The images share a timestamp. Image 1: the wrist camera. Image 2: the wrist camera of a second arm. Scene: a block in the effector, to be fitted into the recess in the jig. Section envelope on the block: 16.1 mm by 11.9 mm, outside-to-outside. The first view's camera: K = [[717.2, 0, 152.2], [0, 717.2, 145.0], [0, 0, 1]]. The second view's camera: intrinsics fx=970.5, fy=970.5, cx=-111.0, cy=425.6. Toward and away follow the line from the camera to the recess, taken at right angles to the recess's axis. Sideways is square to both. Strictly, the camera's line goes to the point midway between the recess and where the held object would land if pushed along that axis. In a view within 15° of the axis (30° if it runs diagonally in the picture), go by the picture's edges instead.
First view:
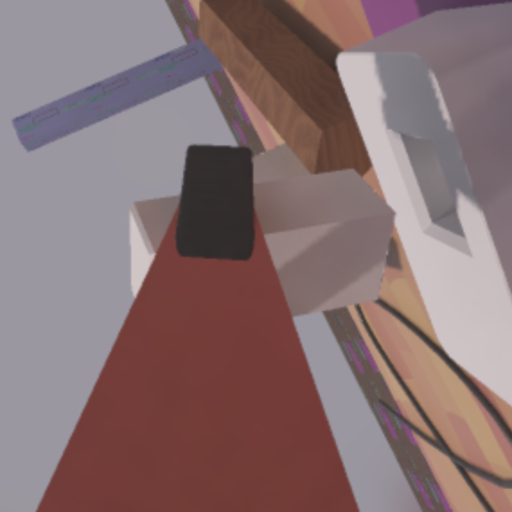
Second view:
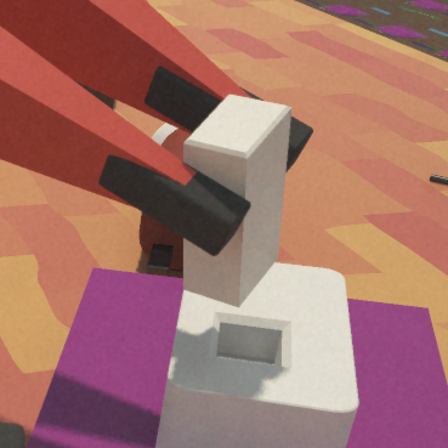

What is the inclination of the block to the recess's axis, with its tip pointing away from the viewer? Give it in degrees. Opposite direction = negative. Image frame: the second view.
17

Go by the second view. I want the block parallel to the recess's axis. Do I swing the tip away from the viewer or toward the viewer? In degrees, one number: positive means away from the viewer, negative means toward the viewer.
-17

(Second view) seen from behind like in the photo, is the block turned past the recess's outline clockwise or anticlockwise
clockwise

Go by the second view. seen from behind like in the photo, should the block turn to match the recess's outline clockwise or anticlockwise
anticlockwise

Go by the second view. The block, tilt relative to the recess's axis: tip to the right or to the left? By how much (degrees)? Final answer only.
6 degrees right

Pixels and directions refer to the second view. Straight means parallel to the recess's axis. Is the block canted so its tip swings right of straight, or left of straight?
Right
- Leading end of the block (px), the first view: (369, 233)
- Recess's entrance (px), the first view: (426, 189)
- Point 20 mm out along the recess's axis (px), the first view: (314, 240)
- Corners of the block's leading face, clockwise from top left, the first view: (358, 173), (396, 212), (379, 293), (345, 250)
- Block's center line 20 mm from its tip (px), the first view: (245, 254)
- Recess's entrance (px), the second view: (251, 338)
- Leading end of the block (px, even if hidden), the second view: (230, 276)
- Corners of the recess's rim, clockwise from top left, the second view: (221, 315), (283, 323), (283, 362), (217, 353)
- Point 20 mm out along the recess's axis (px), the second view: (270, 249)
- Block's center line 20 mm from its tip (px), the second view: (234, 195)
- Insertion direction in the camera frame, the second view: [0.02, 0.82, 0.57]
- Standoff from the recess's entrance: 13.3 mm
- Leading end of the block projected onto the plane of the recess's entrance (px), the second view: (218, 334)
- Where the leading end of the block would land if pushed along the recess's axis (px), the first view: (447, 197)
